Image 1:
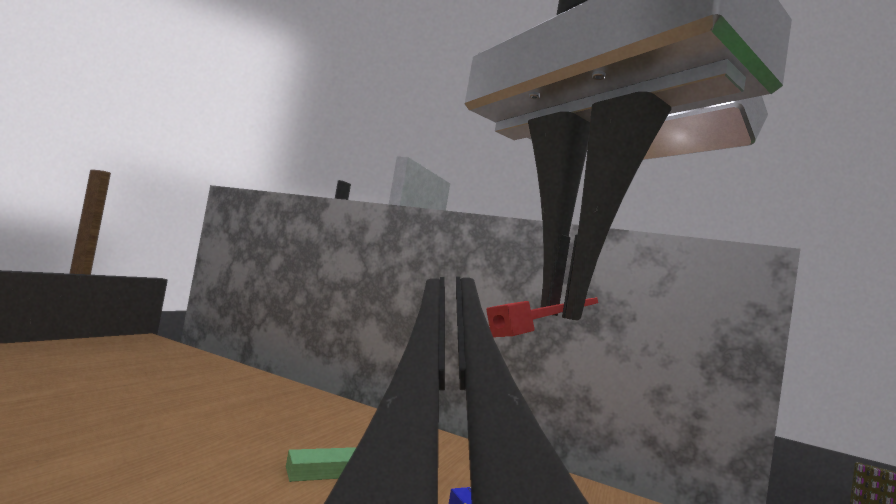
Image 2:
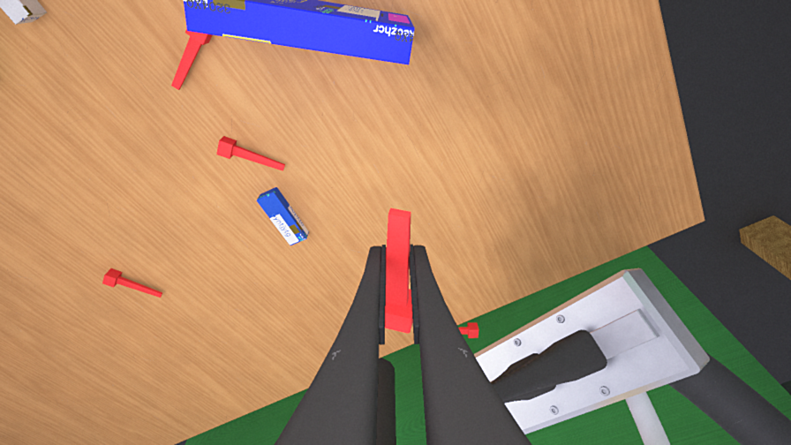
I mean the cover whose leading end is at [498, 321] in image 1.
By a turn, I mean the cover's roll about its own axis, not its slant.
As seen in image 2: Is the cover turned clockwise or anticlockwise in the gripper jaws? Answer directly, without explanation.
clockwise
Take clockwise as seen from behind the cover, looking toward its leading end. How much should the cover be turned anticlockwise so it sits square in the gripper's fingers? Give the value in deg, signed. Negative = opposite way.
15
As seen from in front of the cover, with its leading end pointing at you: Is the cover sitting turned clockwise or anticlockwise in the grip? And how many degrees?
15° anticlockwise
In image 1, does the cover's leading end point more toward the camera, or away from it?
toward
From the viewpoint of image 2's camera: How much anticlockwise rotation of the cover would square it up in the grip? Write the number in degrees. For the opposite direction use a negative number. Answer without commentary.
15
